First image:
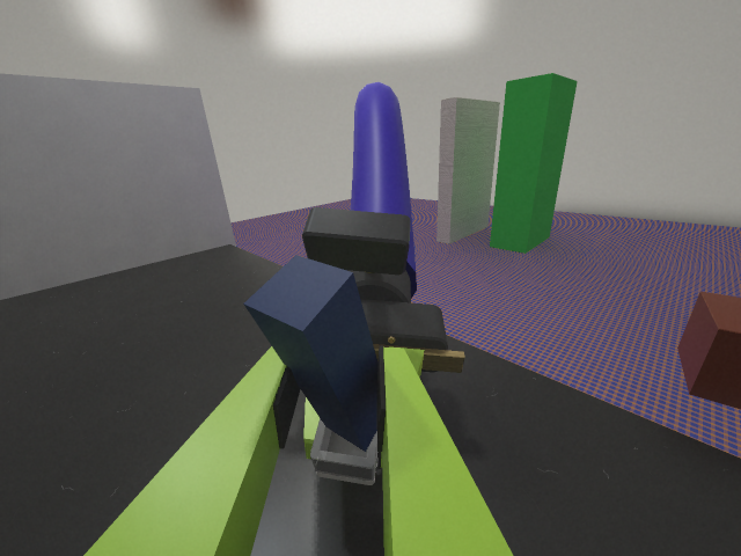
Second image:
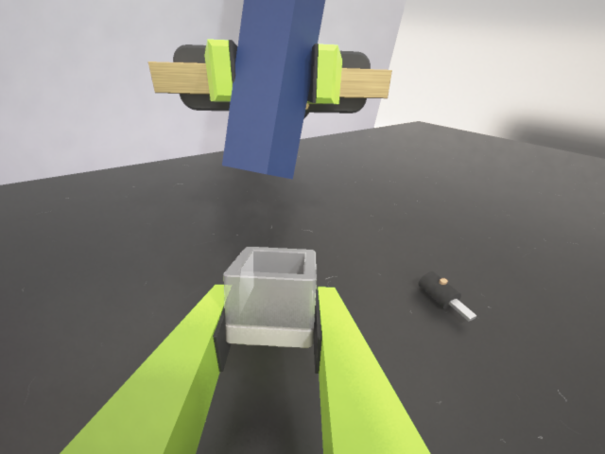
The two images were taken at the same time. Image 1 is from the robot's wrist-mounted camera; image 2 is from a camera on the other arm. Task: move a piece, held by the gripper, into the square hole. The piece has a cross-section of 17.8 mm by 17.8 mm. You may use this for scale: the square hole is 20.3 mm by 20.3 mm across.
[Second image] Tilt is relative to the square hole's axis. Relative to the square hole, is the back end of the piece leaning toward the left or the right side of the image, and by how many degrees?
Toward the right side, 9 degrees

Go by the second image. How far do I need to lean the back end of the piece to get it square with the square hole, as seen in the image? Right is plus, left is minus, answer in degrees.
-9°

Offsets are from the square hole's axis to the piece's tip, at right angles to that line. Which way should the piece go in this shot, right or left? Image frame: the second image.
It should go right.

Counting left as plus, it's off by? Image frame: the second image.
5.9 mm

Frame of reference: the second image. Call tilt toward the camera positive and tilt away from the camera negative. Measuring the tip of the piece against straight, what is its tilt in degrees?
+2°

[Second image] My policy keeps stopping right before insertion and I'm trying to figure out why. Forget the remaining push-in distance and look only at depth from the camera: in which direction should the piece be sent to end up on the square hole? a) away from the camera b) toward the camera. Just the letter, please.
b
